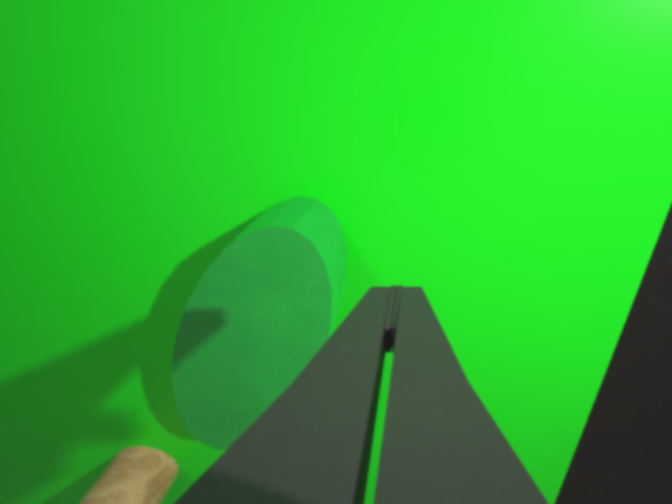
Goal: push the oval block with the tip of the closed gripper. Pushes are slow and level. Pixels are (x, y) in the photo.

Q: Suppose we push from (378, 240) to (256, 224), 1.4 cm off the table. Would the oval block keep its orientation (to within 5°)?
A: No
